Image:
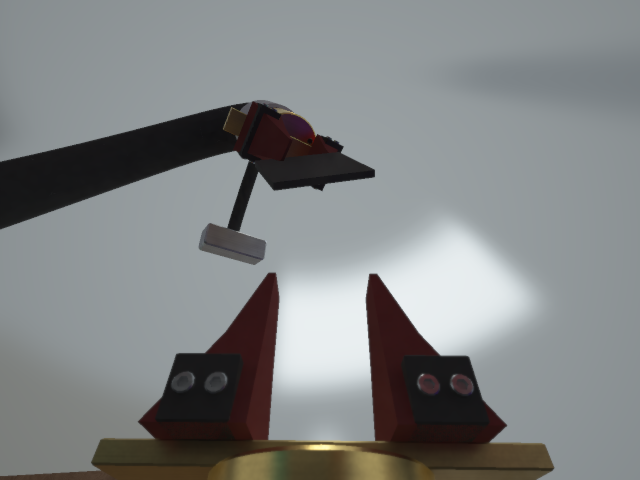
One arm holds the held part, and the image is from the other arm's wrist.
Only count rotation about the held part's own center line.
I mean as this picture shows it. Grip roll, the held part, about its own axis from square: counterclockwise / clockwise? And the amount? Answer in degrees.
29.0 degrees counterclockwise

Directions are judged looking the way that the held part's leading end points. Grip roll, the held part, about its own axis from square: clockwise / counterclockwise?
Clockwise
